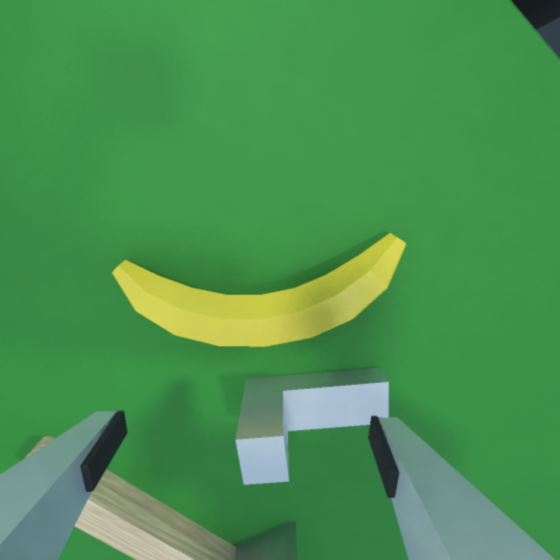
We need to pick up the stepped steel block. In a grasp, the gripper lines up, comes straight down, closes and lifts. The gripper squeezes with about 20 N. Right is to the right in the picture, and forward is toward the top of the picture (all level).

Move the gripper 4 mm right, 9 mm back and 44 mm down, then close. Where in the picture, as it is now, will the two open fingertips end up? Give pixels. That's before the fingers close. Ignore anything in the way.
(176, 371) and (353, 375)

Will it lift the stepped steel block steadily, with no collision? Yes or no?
No

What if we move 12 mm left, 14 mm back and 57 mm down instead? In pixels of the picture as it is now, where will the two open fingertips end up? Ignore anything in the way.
(155, 364) and (317, 368)

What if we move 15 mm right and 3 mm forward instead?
(168, 414) and (412, 419)

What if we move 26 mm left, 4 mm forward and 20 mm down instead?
(84, 379) and (295, 383)

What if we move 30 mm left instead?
(43, 420) and (285, 425)

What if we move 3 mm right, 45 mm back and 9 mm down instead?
(158, 488) and (361, 492)

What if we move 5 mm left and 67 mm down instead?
(170, 333) and (328, 337)
